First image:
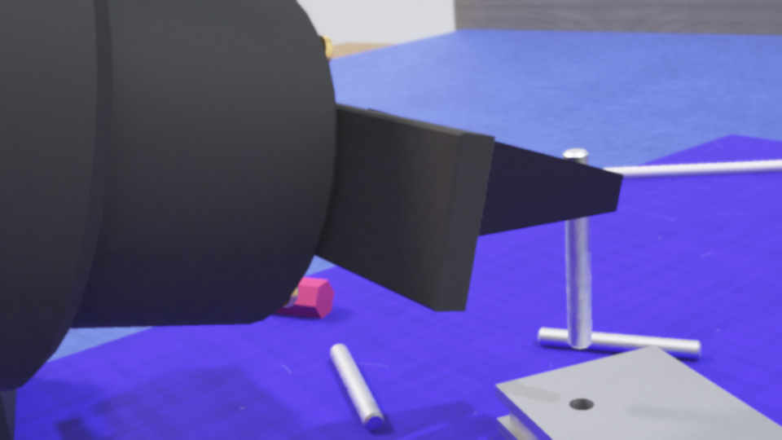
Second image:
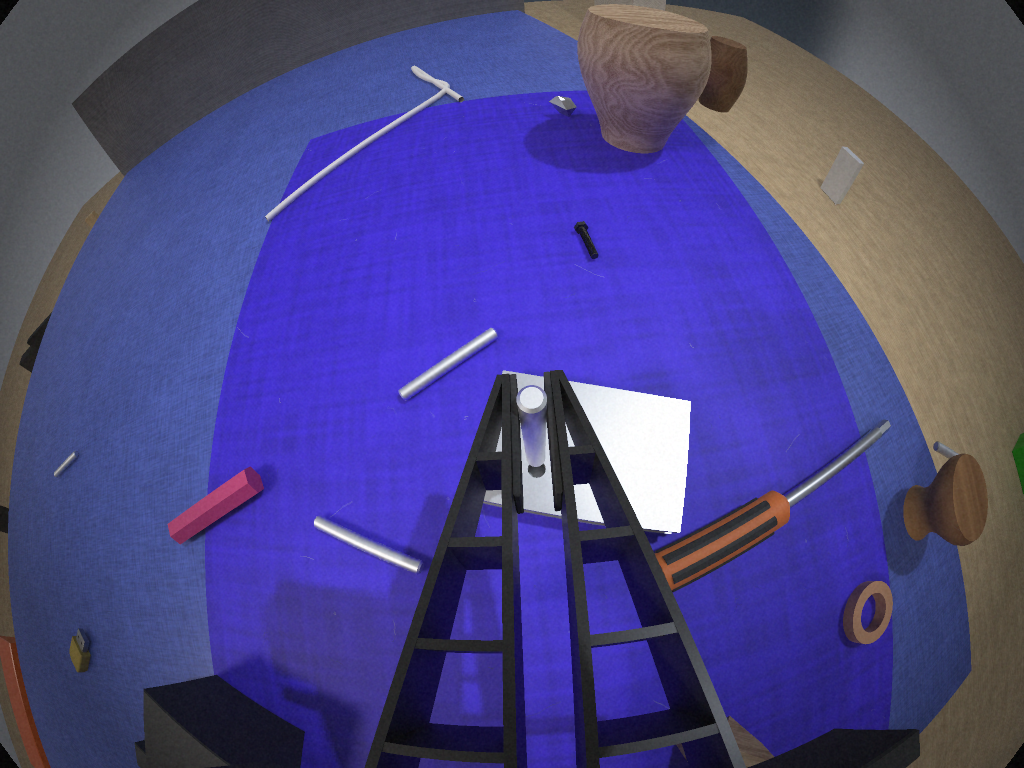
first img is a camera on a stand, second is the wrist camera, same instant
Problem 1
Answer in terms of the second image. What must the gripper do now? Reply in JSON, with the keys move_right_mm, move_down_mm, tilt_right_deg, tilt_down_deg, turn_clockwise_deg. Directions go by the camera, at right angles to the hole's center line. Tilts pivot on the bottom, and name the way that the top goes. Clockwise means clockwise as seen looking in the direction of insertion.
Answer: {"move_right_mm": 0.1, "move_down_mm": 0.0, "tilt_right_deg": 0, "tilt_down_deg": 0, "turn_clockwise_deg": 0}
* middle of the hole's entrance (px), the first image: (581, 404)
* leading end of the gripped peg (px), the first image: (580, 344)
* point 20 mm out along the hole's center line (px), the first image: (579, 326)
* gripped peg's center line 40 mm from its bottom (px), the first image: (576, 178)
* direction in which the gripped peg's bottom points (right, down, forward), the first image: [0.08, 0.95, 0.30]
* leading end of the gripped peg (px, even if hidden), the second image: (535, 458)
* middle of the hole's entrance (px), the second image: (536, 468)
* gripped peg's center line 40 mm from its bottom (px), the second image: (532, 409)
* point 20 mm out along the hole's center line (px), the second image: (535, 454)
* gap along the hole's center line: 1.54 cm
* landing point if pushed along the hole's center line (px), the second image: (536, 468)
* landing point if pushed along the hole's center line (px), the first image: (581, 404)
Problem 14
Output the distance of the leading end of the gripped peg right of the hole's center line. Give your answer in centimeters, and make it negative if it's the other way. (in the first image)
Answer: 0.00
